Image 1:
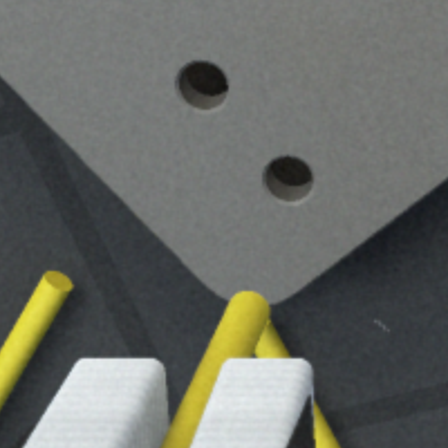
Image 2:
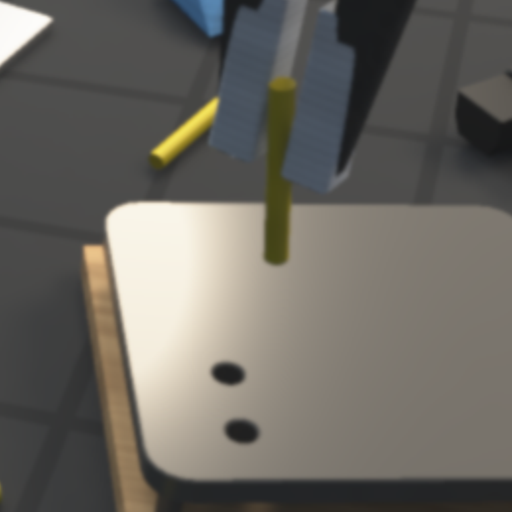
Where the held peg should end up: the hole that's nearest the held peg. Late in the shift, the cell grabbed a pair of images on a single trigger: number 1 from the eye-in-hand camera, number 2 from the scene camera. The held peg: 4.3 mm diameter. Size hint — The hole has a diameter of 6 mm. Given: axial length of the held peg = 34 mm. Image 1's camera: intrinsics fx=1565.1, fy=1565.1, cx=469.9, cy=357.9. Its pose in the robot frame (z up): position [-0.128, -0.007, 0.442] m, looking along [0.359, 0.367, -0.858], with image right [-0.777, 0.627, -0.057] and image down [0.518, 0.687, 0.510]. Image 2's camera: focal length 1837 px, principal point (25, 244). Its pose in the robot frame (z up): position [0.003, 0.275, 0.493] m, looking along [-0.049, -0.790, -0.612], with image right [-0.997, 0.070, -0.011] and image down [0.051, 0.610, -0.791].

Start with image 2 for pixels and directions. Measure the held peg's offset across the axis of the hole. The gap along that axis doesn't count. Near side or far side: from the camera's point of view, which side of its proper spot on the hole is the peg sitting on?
Far side

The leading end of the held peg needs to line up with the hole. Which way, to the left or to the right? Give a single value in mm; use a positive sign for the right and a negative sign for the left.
0

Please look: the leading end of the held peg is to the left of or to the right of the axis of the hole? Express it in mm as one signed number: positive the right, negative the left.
0

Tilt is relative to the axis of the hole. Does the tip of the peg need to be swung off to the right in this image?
No.

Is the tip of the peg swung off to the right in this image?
Yes.
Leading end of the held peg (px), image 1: (249, 309)
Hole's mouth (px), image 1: (289, 180)
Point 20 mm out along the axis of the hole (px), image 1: (271, 245)
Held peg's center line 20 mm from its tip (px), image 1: (201, 414)
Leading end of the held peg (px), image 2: (276, 257)
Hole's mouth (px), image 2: (241, 431)
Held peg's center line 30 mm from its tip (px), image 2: (281, 107)
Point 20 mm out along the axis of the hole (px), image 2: (257, 347)
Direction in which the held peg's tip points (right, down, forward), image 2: [0.05, 0.80, 0.59]
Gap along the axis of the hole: 39 mm
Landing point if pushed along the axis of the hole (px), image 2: (245, 427)
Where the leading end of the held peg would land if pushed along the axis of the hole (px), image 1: (288, 171)

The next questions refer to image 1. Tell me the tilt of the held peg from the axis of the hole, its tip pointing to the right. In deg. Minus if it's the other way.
4.7

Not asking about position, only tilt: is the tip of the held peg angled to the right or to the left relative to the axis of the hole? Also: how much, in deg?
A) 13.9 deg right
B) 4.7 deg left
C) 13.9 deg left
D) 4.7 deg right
D
